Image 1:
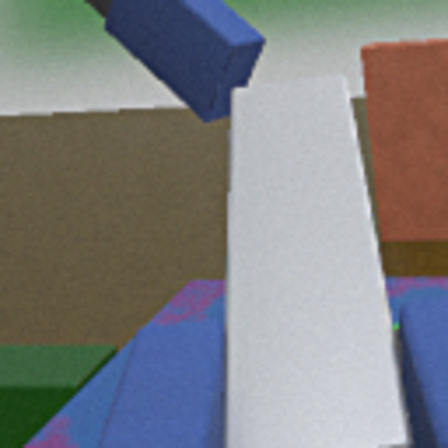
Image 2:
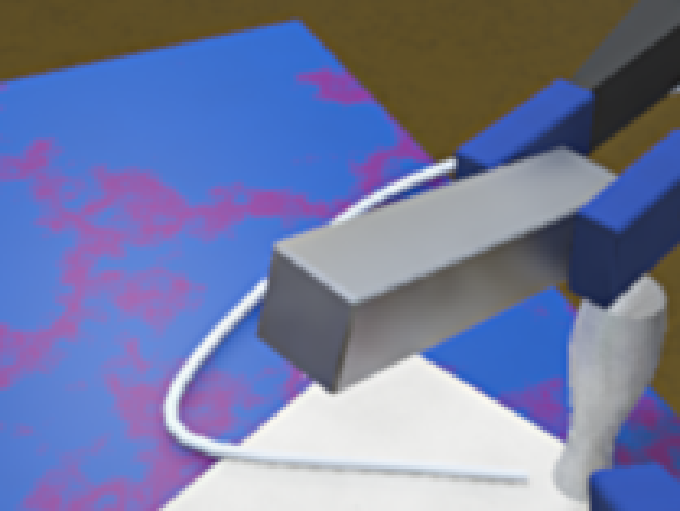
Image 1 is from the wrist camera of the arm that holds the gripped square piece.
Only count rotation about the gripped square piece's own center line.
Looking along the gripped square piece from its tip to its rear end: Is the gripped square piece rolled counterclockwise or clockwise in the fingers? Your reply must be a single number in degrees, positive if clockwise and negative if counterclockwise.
4
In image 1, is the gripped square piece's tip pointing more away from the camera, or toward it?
Away
